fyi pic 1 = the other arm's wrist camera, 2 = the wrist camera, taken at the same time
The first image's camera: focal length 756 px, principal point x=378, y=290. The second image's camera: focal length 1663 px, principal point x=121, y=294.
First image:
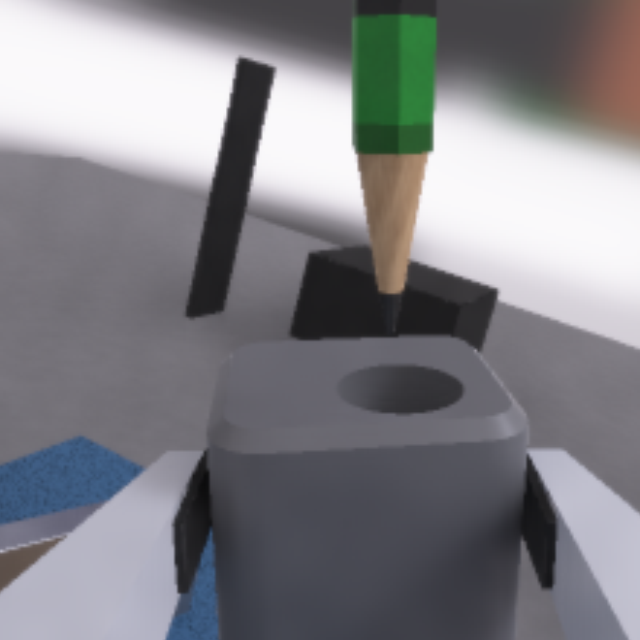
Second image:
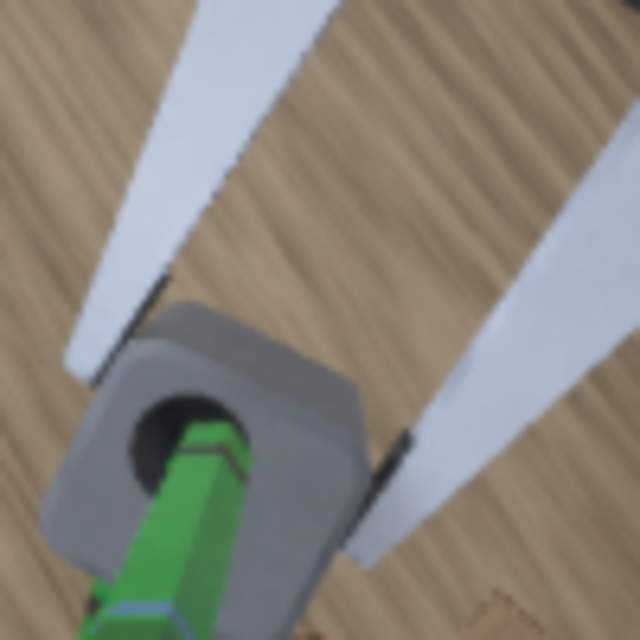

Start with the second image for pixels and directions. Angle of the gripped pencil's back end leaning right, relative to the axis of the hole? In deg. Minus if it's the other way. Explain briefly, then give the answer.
Leading end at x=224, y=426
50 mm back along its center line: x=196, y=505
If it were straight, that would be at x=196, y=506
The difference has a component of 0.5 px right
At about 9.22 px/mm, that's 0.5 / 9.22 = 0.1 mm
Its back end leans asin(0.1 / 50) = 0° that way
Final answer: 0

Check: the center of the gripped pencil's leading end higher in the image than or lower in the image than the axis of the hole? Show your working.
Leading end at x=224, y=426, hole at x=189, y=452
Gap along the axis ≈ 10.4 mm
Pushed straight in, it lands at x=228, y=414
Its miss has a component of 39.0 px up in the image
Scale that way ≈ 6.84 px/mm
Offset = 39.0 / 6.84 = 5.7 mm
Final answer: higher
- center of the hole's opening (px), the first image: x=400, y=387
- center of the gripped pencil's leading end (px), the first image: x=390, y=333
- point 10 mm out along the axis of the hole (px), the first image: x=401, y=317
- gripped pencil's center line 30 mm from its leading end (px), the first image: x=392, y=80
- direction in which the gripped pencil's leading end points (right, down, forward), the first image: [0.00, 0.96, 0.26]
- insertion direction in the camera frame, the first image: [0.00, 0.97, 0.26]
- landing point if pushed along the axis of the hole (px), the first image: x=389, y=411
